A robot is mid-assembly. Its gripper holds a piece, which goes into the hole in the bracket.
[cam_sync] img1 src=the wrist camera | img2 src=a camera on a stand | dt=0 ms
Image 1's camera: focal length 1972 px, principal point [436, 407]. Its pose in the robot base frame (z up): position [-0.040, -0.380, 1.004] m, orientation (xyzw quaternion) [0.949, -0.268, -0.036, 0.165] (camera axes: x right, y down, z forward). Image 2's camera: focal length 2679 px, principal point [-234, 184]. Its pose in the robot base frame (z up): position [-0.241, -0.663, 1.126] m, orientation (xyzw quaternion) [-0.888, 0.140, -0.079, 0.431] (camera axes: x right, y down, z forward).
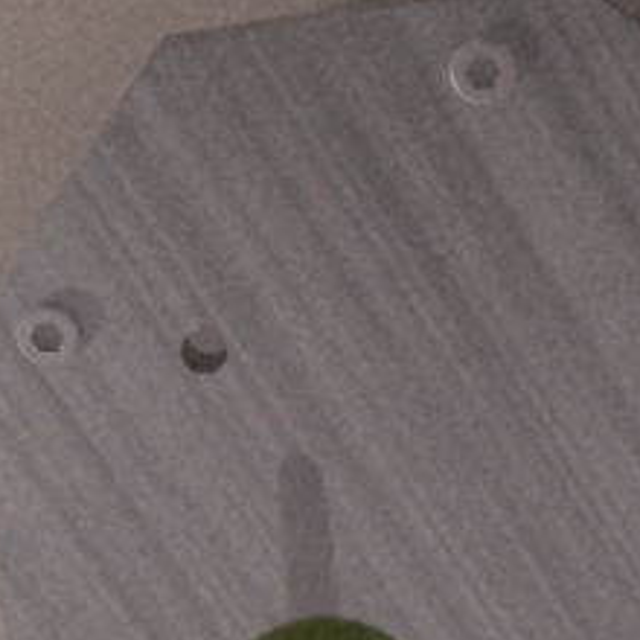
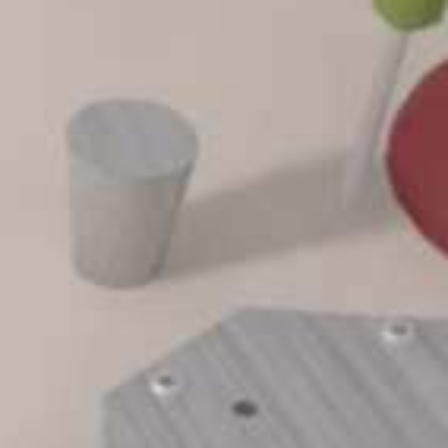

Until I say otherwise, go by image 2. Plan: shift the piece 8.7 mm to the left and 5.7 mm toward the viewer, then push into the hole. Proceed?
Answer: Not yet. Swing the piece's back end 5° to the left, pivoting on its tip. Then make that move, and slide it straight in.
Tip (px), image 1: [296, 452]
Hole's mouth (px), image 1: [204, 352]
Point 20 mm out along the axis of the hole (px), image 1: [177, 442]
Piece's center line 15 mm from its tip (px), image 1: [305, 550]
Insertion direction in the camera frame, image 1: [-0.02, -0.33, 0.94]
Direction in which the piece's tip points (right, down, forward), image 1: [-0.10, -0.32, 0.94]
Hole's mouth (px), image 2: [245, 408]
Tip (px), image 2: [346, 205]
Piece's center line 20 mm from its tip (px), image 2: [381, 91]
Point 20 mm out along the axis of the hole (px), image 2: [263, 306]
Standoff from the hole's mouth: 36.2 mm
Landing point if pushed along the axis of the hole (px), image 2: [308, 395]
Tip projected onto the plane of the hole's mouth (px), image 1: [318, 286]
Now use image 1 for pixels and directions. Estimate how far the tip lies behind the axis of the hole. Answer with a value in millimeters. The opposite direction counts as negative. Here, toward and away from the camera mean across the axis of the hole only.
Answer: -7.2
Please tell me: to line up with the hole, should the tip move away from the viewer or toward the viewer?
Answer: Away
